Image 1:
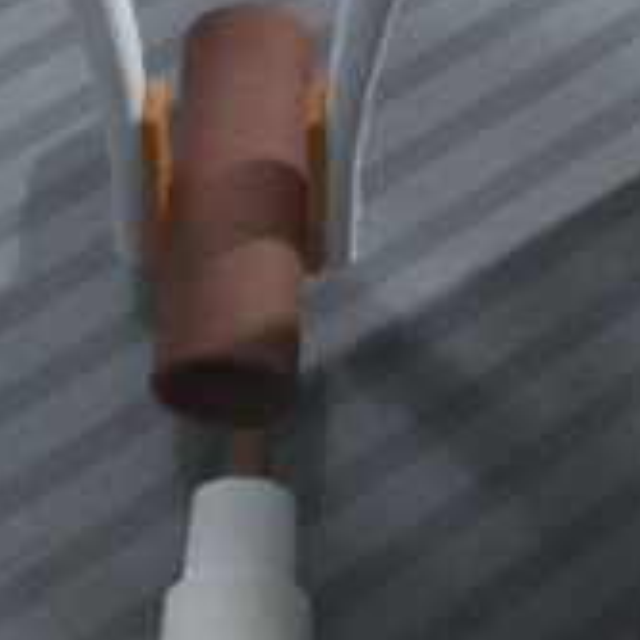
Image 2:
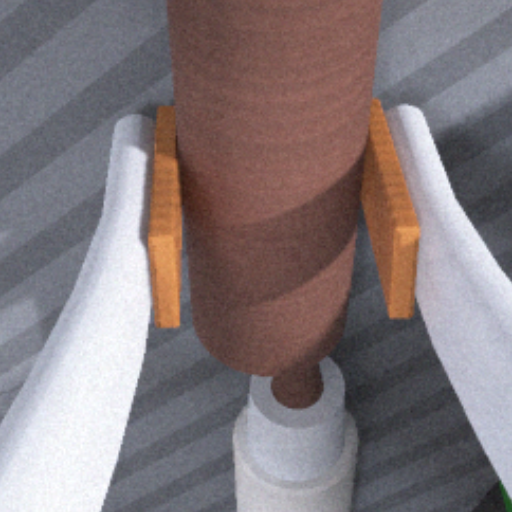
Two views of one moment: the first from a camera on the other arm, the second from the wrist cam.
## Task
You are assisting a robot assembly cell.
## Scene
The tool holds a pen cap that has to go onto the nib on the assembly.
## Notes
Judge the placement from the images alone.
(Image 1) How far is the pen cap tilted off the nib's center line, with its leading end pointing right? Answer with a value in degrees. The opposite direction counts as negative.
-0.6
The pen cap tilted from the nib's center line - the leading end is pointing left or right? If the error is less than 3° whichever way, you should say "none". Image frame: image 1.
none
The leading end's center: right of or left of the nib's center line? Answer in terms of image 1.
Left
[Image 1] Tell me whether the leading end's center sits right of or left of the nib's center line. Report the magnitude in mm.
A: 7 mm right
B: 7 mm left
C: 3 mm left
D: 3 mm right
C
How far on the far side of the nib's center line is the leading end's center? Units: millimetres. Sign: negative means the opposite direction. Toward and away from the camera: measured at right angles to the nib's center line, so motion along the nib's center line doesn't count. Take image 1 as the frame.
1
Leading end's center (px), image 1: (223, 392)
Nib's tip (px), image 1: (248, 438)
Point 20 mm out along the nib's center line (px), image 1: (256, 301)
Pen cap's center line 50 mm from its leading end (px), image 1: (247, 79)
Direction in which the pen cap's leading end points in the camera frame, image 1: [-0.08, 0.88, -0.47]
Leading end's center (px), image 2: (269, 310)
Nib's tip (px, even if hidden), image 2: (298, 349)
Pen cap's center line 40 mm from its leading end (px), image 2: (273, 55)
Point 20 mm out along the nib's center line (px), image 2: (301, 247)
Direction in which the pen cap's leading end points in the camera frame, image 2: [0.01, 0.65, 0.76]
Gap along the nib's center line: 7 mm
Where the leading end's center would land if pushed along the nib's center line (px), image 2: (269, 343)
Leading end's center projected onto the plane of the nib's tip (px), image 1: (220, 441)
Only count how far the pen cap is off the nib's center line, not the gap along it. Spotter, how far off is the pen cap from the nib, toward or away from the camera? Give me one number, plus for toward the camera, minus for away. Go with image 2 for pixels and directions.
-1 mm
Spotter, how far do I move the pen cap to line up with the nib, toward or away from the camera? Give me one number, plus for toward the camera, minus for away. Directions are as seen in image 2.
+1 mm
